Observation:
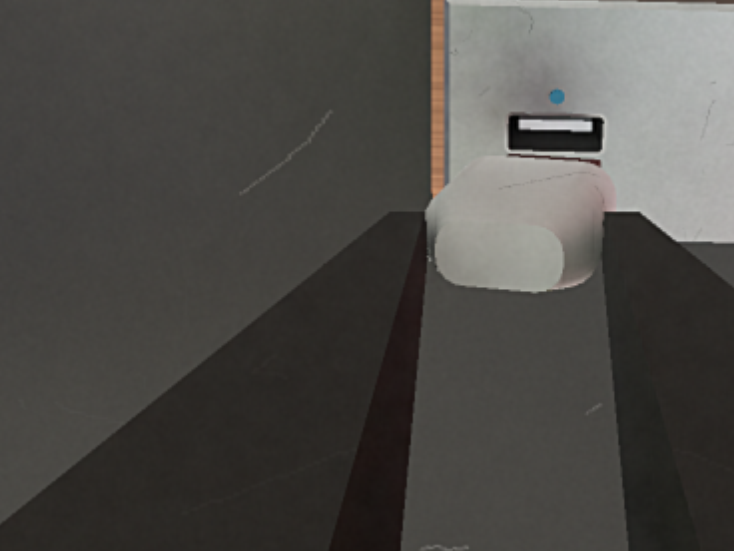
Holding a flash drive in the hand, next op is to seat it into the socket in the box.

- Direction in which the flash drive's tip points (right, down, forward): [0.20, -0.20, 0.96]
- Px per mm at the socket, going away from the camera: 6.8
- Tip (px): (553, 173)
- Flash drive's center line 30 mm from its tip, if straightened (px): (563, 301)
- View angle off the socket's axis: 24.1°

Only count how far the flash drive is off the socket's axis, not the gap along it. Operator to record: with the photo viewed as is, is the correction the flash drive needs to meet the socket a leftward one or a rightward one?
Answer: Rightward

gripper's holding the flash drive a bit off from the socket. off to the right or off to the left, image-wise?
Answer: to the left

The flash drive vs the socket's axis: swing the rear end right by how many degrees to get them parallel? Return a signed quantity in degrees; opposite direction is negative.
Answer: 10.3

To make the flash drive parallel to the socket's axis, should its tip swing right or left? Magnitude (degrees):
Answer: Left, 10.3°

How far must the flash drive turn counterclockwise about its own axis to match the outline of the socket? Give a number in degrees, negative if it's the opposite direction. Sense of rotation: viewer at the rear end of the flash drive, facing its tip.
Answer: -1.5
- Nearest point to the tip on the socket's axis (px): (557, 162)
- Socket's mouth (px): (555, 133)
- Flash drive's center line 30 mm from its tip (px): (505, 245)

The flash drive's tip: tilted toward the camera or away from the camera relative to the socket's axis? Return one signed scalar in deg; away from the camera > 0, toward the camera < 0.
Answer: 12.5

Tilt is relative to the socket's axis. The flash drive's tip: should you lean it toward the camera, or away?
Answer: toward

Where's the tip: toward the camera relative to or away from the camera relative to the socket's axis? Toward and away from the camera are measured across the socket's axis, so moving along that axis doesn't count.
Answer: Away
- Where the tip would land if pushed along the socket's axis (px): (551, 144)
